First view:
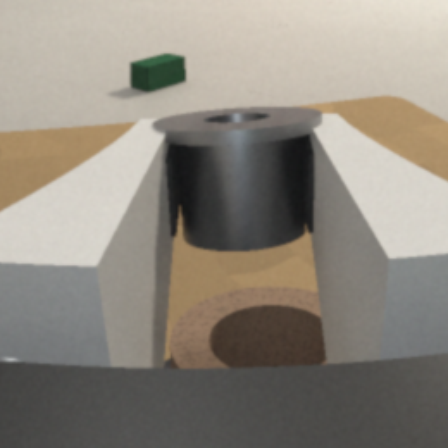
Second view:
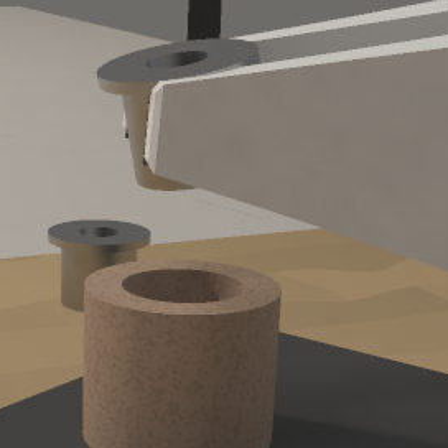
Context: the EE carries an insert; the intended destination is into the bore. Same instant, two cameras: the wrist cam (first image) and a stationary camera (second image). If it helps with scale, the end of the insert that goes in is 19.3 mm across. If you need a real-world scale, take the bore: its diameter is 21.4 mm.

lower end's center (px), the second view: [193, 171]
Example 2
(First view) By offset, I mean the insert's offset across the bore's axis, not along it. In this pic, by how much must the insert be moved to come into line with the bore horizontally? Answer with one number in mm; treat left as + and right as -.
-4.7 mm
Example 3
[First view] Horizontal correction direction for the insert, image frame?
right
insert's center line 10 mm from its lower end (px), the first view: [240, 171]
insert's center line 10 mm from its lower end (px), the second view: [184, 111]
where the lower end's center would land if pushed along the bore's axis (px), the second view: [188, 293]
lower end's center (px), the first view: [244, 232]
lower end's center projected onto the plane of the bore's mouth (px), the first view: [244, 339]
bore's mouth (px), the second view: [182, 285]
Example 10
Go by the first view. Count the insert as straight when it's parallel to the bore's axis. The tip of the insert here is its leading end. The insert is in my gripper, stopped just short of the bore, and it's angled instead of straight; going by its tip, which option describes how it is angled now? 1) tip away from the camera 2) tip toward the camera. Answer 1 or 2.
2
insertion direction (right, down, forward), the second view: [-0.03, 0.92, 0.39]
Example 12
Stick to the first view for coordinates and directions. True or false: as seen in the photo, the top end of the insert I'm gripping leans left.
True
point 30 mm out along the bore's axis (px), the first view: [275, 180]
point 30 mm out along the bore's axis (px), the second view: [189, 111]
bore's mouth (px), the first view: [272, 338]
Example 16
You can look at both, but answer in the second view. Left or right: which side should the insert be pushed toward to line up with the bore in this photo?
left
